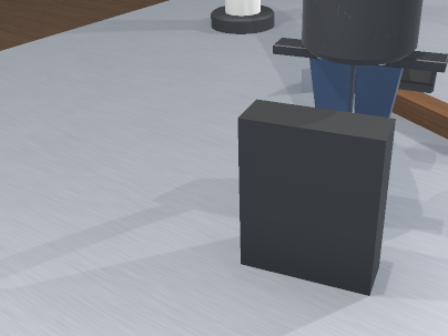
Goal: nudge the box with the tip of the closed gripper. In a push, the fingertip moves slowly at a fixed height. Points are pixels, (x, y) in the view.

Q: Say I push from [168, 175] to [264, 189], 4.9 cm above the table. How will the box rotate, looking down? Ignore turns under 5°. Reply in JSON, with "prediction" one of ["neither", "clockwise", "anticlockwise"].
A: {"prediction": "neither"}

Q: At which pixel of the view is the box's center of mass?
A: [312, 196]
